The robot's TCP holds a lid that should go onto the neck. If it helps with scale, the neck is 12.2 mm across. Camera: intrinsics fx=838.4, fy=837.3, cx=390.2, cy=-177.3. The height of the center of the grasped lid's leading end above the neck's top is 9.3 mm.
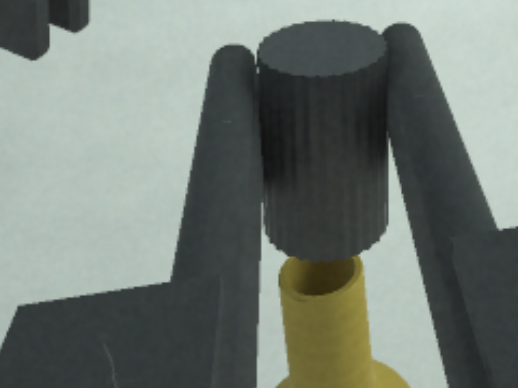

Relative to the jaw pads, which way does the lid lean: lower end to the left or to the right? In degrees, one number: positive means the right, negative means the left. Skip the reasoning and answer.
-4

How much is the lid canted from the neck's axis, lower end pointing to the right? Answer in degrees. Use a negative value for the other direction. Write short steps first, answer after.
Lower end at (326, 219)
20 mm back along its center line: (323, 86)
If it were straight, that would be at (313, 86)
The difference has a component of 10.1 px to the right
At about 7.45 px/mm, that's 10.1 / 7.45 = 1.4 mm
Its top leans asin(1.4 / 20) = 4° that way, so its lower end points to the left
So: -4

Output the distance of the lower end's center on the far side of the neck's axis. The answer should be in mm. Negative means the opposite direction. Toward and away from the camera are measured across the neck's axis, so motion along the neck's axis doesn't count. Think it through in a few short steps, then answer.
Lower end at (326, 219), neck at (320, 270)
Gap along the axis ≈ 9.3 mm
Pushed straight on, it lands at (332, 278)
Its miss has a component of 10.1 px nearer to the camera
Scale that way ≈ 4.85 px/mm
Offset = 10.1 / 4.85 = 2.1 mm
So: -2.1

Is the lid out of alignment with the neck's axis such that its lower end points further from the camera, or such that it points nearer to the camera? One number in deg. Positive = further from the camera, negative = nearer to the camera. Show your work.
If it were straight, the lid would be seen about 55° from end-on
It's seen about 55° from end-on
Its top leans 55 - 55 = 0°
So: 0
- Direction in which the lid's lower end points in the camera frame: [0.01, 0.98, 0.18]
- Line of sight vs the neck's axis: 52°
